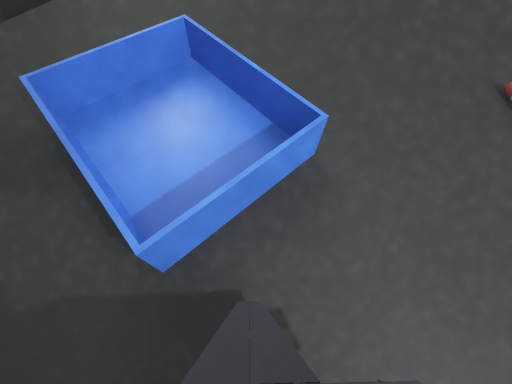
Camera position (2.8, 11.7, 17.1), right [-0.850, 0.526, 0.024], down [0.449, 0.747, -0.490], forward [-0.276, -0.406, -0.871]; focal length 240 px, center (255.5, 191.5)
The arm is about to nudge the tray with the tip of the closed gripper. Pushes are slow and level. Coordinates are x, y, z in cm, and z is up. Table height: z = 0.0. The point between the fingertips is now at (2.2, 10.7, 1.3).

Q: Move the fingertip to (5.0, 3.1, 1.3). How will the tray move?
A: It slides, and turns clockwise by about 10° (seen from above).
